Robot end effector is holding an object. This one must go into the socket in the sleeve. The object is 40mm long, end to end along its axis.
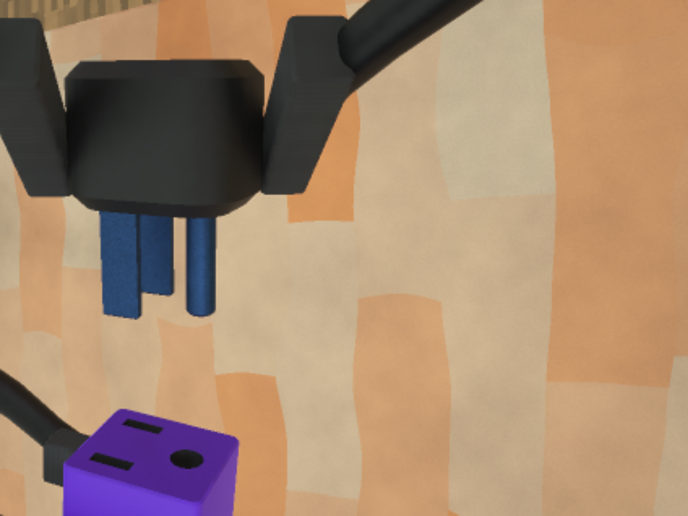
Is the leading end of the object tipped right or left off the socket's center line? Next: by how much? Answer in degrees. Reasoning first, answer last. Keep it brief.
Leading end at (167, 308)
30 mm back along its center line: (165, 124)
If it were straight, that would be at (177, 125)
The difference has a component of 11.9 px left
At about 6.49 px/mm, that's 11.9 / 6.49 = 1.8 mm
Its back end leans asin(1.8 / 30) = 3° that way, so its leading end points right
=> Right, 3°
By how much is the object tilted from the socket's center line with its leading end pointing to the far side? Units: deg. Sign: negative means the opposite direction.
-1
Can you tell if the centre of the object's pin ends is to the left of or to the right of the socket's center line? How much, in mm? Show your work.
Leading end at (167, 308), socket at (154, 450)
Gap along the axis ≈ 25.3 mm
Pushed straight in, it lands at (160, 443)
Its miss has a component of 5.4 px right
Scale that way ≈ 5.75 px/mm
Offset = 5.4 / 5.75 = 0.9 mm
=> Right, 0.9 mm
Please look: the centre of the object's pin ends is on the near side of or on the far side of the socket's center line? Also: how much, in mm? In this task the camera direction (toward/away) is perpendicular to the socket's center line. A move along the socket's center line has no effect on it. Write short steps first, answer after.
Leading end at (167, 308), socket at (154, 450)
Gap along the axis ≈ 25.3 mm
Pushed straight in, it lands at (160, 443)
Its miss has a component of 7.0 px to the far side
Scale that way ≈ 3.13 px/mm
Offset = 7.0 / 3.13 = 2.2 mm
=> Far side, 2.2 mm
